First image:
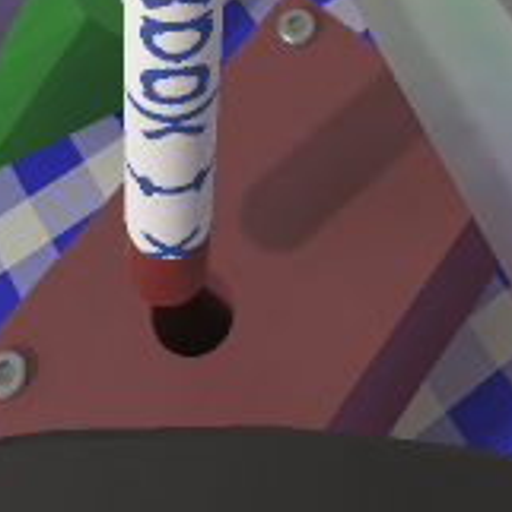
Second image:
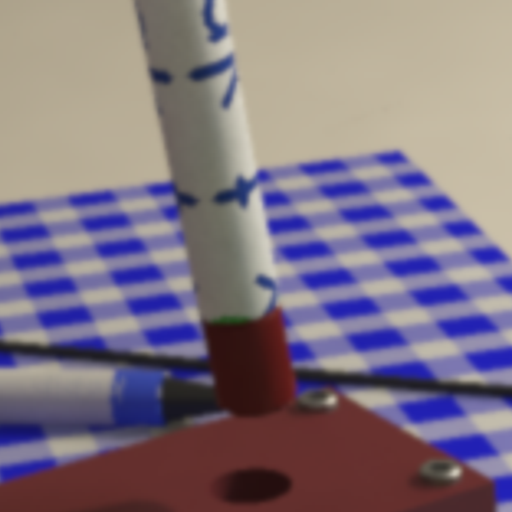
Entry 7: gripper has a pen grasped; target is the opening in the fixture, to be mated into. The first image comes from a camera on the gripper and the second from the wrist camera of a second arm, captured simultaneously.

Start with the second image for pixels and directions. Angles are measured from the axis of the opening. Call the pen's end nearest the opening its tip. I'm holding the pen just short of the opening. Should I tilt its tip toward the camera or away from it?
Toward the camera.
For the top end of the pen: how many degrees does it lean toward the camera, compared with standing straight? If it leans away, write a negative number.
+2°
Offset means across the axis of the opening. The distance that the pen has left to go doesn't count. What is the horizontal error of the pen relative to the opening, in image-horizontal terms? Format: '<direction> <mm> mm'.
right 1.9 mm
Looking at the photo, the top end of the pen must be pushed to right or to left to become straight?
right
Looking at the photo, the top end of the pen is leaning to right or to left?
left
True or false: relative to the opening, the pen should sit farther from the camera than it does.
True
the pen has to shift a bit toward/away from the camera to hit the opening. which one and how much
away, 2.0 mm
